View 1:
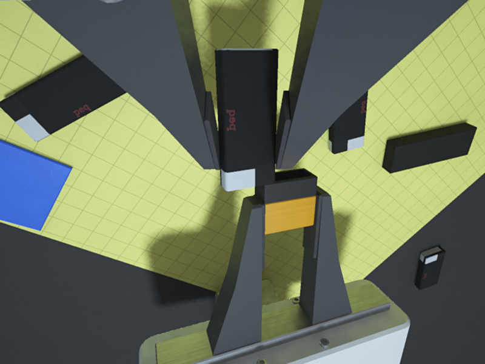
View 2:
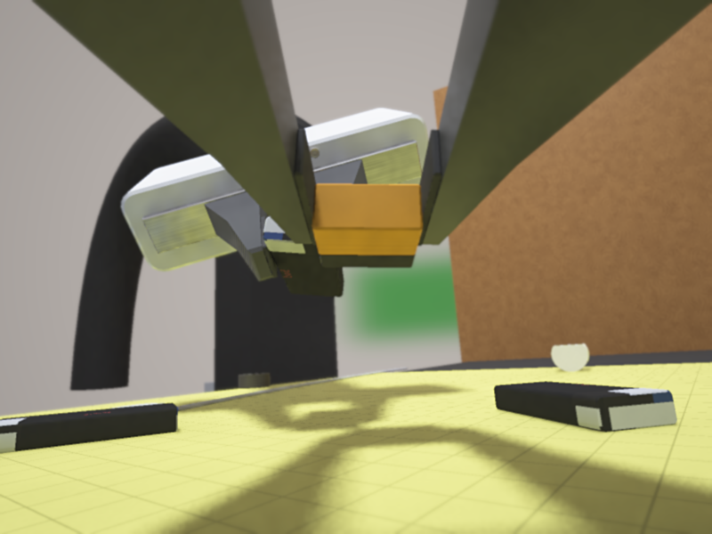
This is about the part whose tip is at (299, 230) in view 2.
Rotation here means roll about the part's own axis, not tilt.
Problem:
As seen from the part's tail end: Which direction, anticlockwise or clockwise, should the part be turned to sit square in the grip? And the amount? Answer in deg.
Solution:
clockwise, 23°
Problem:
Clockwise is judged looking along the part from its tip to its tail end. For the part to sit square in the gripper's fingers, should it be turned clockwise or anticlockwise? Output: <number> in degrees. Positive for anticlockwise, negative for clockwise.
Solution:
23
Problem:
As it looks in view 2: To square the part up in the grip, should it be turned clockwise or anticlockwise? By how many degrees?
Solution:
anticlockwise, 23°
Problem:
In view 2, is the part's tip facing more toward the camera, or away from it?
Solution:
toward
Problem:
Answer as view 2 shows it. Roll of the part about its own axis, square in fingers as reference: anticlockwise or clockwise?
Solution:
clockwise
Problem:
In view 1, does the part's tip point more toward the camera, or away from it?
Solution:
away
